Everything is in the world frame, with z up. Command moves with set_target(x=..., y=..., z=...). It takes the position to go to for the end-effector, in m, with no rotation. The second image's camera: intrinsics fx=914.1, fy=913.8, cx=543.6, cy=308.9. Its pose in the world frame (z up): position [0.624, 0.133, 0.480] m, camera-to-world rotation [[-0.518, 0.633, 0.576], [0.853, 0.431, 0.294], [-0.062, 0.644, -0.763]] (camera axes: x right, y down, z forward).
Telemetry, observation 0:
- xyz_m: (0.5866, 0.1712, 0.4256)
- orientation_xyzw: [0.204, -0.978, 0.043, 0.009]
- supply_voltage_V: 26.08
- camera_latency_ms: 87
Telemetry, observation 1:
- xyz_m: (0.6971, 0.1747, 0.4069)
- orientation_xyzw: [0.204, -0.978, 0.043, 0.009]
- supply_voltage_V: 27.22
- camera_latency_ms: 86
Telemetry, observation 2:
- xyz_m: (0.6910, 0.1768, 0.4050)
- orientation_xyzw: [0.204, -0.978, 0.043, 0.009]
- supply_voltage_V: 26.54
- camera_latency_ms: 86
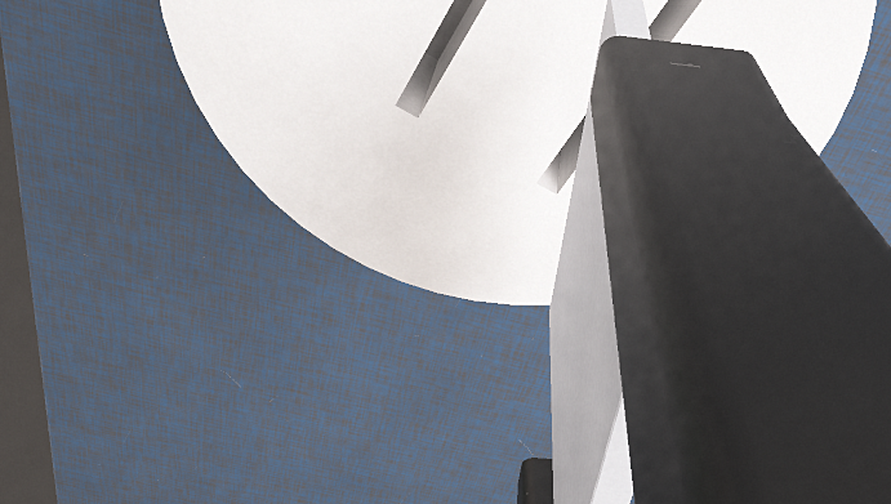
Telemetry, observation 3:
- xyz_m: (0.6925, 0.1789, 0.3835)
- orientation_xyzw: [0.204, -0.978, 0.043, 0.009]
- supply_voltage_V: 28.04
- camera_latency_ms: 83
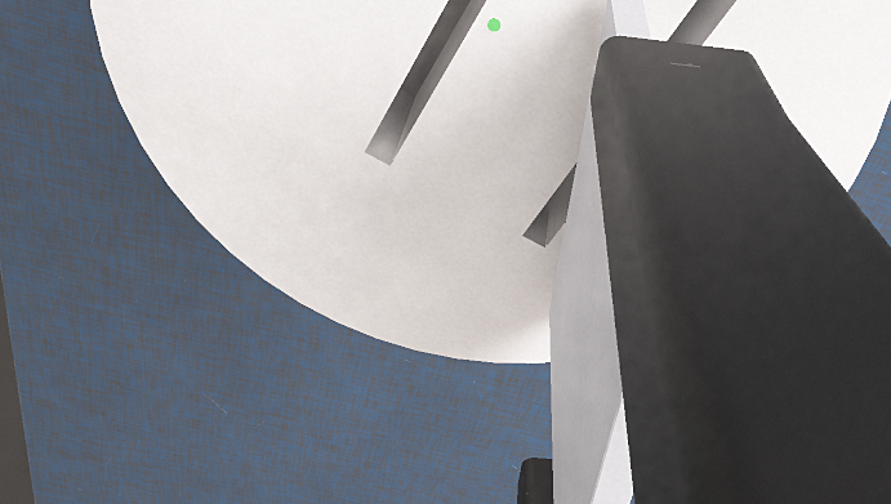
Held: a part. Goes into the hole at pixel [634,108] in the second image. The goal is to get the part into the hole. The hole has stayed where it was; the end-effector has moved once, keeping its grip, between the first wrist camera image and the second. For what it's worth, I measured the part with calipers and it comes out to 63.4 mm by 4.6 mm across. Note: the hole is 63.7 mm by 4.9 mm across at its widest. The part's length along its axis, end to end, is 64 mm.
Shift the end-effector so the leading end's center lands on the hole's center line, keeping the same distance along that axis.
set_target(x=0.6801, y=0.1795, z=0.3835)
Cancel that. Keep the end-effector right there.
set_target(x=0.6925, y=0.1789, z=0.3835)
